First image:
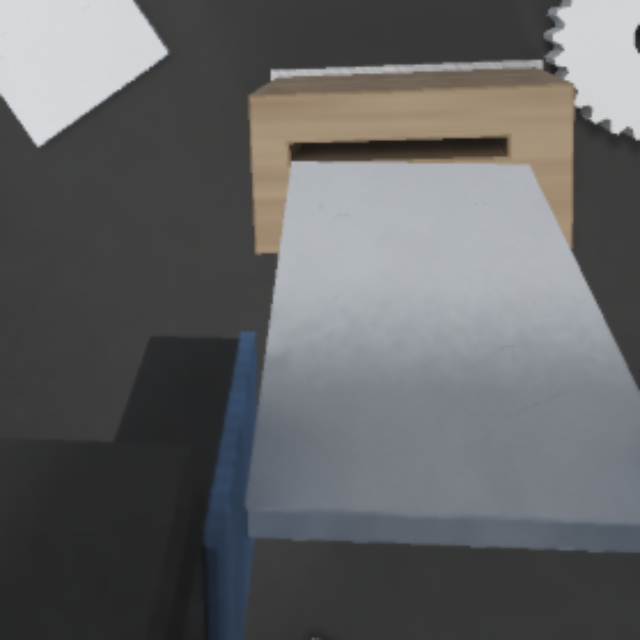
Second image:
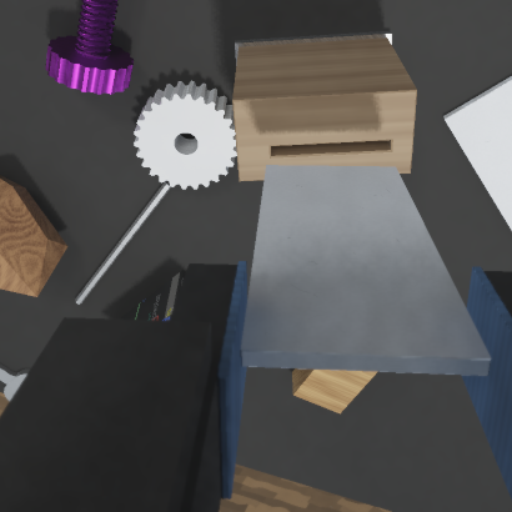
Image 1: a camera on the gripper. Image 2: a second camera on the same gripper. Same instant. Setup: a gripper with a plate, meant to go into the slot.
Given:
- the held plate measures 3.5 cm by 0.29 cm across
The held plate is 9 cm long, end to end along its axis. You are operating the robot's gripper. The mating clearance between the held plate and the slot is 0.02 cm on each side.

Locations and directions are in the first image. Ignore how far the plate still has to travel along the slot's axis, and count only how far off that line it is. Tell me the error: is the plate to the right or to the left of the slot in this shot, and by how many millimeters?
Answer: To the right, 1.6 millimeters
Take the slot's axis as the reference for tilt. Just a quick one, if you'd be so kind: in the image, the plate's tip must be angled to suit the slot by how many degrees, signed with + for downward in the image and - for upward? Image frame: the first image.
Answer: +10°
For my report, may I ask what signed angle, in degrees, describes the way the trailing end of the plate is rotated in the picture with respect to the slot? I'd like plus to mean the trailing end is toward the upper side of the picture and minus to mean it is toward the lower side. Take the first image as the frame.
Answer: -10°
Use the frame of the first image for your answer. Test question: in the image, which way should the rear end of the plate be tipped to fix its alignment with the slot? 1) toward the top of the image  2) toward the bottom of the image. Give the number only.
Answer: 1
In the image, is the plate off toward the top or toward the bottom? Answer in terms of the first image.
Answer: Bottom
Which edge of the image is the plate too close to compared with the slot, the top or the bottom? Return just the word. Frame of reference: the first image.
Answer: bottom
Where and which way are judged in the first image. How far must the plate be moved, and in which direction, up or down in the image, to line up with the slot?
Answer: 1.2 mm up
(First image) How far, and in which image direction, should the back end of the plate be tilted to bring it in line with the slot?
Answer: 2° to the left
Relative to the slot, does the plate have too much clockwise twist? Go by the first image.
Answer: Yes.
